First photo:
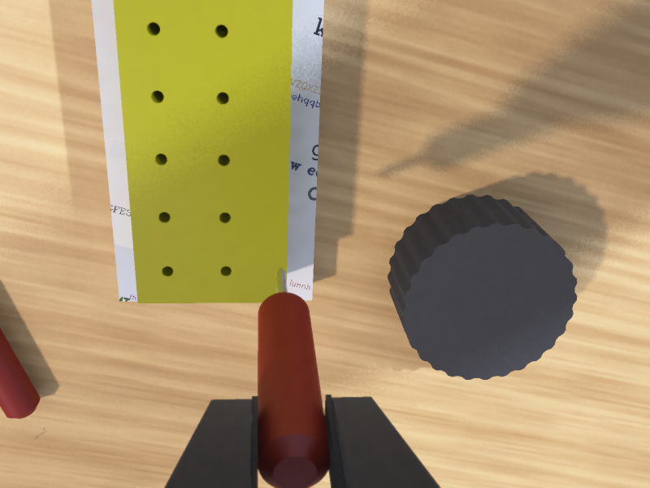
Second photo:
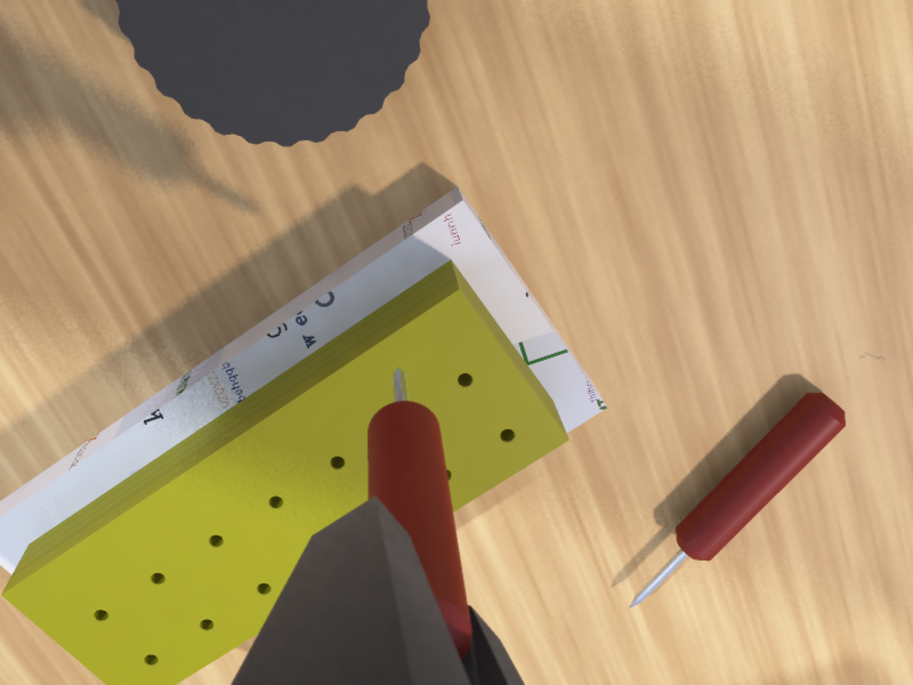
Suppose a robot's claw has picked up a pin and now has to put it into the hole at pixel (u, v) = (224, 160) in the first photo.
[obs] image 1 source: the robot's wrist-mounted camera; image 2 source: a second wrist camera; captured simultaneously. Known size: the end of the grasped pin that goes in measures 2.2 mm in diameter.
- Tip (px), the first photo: (280, 267)
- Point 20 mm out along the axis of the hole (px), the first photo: (218, 190)
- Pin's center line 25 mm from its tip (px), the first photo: (284, 327)
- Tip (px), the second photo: (398, 367)
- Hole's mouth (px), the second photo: (337, 462)
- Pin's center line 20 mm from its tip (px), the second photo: (403, 431)
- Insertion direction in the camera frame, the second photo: [-0.09, -0.40, 0.91]
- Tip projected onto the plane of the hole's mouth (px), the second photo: (396, 343)
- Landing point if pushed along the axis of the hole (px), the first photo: (279, 250)

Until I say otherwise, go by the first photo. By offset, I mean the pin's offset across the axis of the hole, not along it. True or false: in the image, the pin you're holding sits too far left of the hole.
False

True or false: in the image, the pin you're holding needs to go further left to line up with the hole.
True

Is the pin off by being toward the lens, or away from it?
Away from the lens, 20.9 mm.

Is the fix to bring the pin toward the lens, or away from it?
Toward the lens, 20.9 mm.

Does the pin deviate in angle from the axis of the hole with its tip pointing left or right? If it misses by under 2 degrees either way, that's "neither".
neither

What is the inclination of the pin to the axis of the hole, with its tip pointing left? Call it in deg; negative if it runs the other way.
0
